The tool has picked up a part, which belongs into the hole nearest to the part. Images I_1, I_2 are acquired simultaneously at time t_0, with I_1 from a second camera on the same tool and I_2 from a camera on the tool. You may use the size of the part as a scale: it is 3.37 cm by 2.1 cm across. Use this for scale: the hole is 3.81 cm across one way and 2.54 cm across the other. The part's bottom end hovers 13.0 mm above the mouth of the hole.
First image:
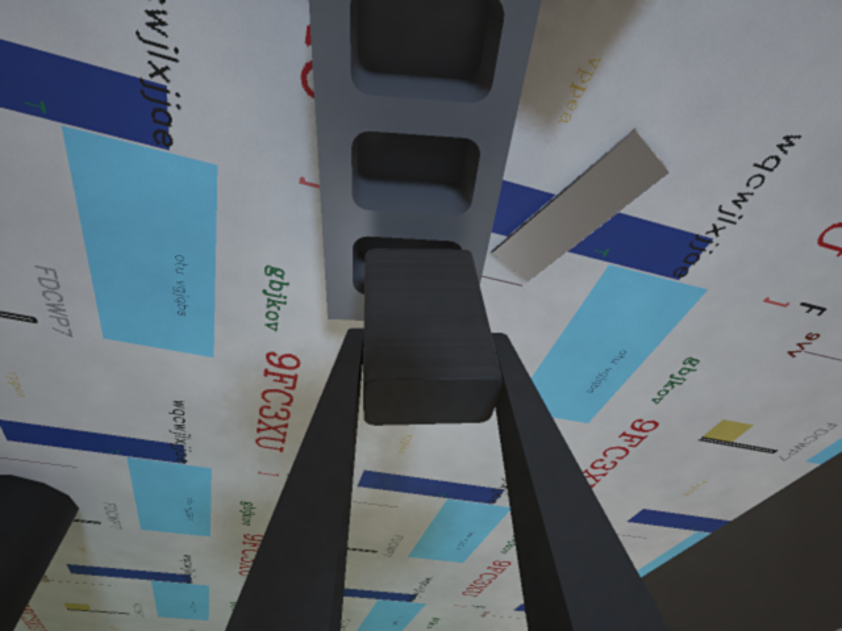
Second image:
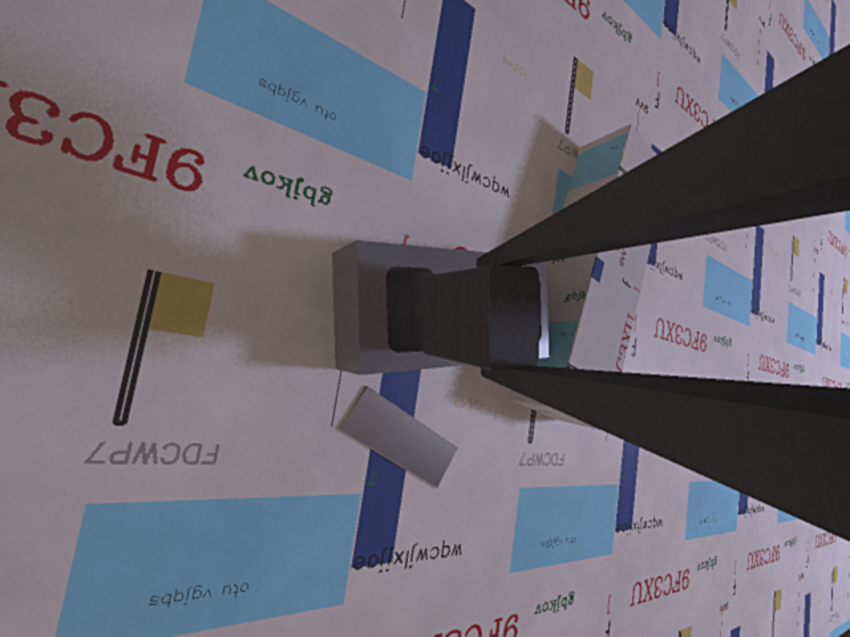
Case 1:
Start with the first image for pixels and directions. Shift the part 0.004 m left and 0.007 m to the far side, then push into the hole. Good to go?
No. Tilt the part's tail end 3 degrees left and 6 degrees to the near side, pivoting on its leading end. Then make that move, and slide it straight in.

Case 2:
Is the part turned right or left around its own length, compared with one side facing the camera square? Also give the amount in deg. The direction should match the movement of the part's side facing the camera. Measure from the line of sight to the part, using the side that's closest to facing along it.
9 degrees right

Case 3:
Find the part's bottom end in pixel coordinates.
(417, 273)

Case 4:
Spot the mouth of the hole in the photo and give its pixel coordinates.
(406, 269)

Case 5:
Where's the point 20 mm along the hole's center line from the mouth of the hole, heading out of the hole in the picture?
(406, 305)

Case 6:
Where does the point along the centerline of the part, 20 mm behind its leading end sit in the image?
(422, 319)

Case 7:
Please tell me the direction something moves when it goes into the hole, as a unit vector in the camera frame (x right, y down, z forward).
[-0.02, -0.64, 0.76]

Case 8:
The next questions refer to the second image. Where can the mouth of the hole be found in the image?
(412, 309)

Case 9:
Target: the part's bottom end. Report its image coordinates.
(442, 314)

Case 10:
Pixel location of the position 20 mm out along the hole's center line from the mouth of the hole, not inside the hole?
(436, 307)

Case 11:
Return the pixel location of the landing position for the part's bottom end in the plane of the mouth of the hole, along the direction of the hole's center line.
(427, 315)

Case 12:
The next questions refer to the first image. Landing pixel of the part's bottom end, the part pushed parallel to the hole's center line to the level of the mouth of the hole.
(416, 251)

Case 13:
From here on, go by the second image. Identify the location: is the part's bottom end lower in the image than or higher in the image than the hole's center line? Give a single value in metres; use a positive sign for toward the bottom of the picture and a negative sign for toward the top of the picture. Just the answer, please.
0.003
